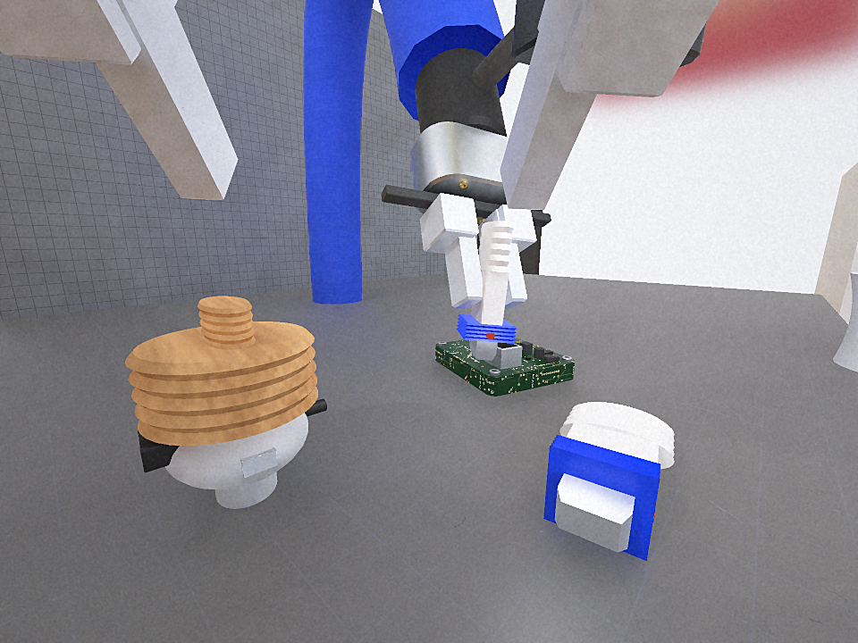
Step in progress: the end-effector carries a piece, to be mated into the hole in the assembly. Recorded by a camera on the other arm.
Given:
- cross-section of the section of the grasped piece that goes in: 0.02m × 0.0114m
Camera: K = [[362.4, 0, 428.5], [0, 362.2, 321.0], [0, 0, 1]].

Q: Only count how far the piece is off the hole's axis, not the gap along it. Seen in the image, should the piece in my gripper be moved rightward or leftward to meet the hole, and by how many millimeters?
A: Rightward, 11 mm
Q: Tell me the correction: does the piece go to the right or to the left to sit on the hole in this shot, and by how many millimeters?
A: To the right, 11 millimeters
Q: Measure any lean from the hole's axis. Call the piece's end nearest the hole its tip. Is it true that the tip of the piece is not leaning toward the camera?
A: No
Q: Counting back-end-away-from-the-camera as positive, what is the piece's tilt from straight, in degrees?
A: 4 degrees
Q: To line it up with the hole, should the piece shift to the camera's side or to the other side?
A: the other side
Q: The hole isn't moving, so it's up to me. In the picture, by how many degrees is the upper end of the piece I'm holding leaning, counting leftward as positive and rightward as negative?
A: -5°
